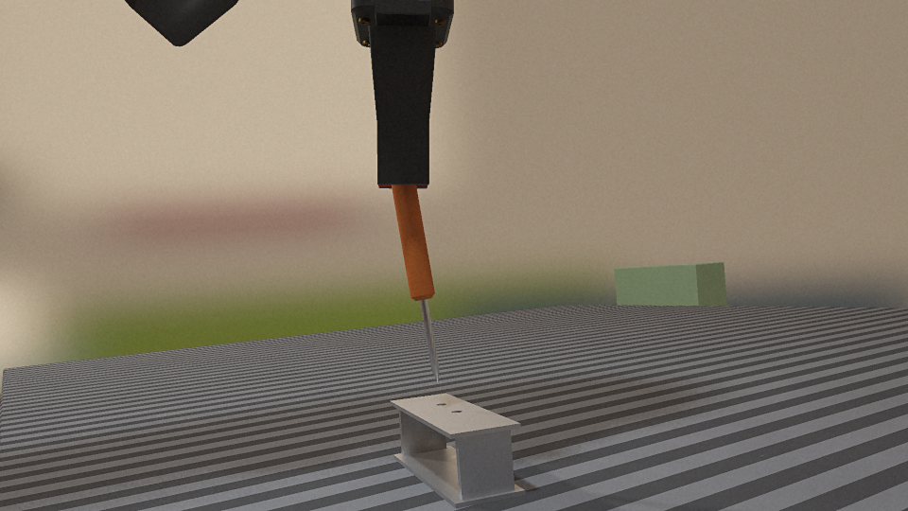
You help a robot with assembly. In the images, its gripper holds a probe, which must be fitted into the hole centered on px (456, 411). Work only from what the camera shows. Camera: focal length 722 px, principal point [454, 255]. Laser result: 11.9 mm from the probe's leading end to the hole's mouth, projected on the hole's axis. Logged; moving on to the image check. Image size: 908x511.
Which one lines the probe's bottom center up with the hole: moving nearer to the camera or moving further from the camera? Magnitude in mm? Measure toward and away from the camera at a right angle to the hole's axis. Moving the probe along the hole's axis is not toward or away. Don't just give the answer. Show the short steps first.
Bottom at [437, 382], hole at [456, 411]
Gap along the axis ≈ 11.9 mm
Pushed straight in, it lands at [439, 408]
Its miss has a component of 4.1 px further from the camera
Scale that way ≈ 0.45 px/mm
Offset = 4.1 / 0.45 = 9.1 mm
Final answer: 9.1 mm nearer
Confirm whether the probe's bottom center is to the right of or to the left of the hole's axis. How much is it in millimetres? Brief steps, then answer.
Bottom at [437, 382], hole at [456, 411]
Gap along the axis ≈ 11.9 mm
Pushed straight in, it lands at [439, 408]
Its miss has a component of 17.1 px to the left
Scale that way ≈ 2.28 px/mm
Offset = 17.1 / 2.28 = 7.5 mm
Final answer: 7.5 mm left
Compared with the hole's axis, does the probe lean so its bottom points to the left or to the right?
Right
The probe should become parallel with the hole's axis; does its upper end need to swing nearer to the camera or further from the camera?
Nearer
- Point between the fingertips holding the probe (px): [403, 186]
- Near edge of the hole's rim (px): [457, 412]
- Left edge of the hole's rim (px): [451, 412]
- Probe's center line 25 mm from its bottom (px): [428, 326]
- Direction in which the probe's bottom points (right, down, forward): [0.17, 0.98, -0.07]
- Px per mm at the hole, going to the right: 2.3
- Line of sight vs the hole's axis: 79 degrees
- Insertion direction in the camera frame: [0.07, 1.00, -0.02]
